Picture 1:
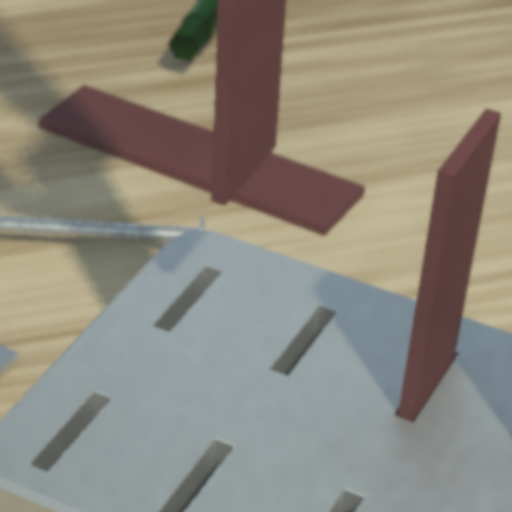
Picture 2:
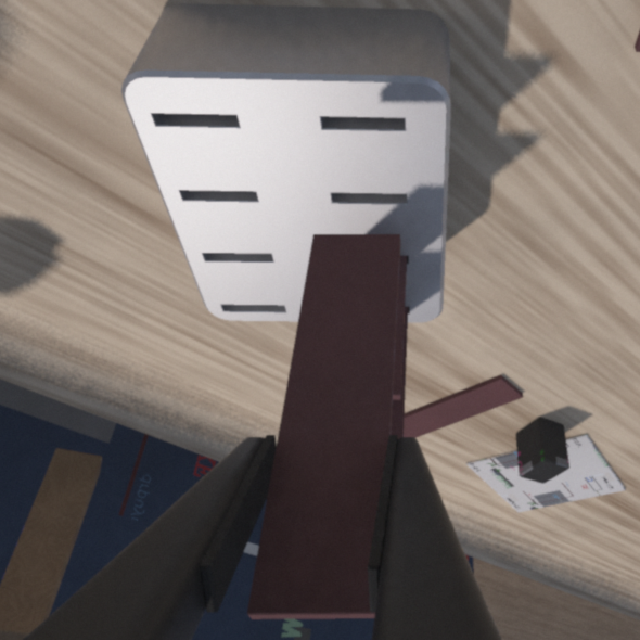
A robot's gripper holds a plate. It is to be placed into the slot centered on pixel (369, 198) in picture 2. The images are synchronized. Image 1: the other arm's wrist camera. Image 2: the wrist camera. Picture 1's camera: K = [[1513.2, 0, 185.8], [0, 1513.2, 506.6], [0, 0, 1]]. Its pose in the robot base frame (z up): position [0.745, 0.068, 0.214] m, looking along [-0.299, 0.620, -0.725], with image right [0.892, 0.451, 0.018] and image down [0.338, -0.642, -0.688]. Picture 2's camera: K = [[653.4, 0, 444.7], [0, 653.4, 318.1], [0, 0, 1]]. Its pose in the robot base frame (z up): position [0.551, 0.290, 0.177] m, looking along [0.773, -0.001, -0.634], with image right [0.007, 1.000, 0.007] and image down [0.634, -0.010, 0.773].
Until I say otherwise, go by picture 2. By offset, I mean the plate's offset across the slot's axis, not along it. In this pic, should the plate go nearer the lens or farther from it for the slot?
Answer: Farther
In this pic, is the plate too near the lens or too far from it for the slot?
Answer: Too near
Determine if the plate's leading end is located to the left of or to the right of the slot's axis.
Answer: left
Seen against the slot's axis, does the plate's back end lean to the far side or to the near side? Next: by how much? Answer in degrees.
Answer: 0°
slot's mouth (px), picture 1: [304, 339]
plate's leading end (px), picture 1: [244, 174]
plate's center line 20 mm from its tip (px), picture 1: [249, 69]
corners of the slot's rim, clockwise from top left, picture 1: [320, 304], [337, 310], [287, 375], [270, 368]
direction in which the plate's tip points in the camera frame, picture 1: [-0.02, 0.69, 0.73]
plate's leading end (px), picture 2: [357, 238]
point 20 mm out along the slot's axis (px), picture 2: [364, 249]
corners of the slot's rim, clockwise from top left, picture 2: [331, 193], [406, 194], [406, 204], [332, 202]
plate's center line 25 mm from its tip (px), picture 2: [348, 321]
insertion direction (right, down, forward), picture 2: [-0.01, -0.77, 0.63]
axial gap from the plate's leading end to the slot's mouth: 30.5 mm
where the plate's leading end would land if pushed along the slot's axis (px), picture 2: [366, 157]
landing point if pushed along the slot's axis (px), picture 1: [236, 313]
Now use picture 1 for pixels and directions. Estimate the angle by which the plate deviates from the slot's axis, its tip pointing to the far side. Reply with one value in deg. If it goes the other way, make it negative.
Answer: 0
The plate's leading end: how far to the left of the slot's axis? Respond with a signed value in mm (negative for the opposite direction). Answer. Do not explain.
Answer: +12.8
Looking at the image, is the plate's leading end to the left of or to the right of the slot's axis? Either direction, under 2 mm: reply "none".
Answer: left
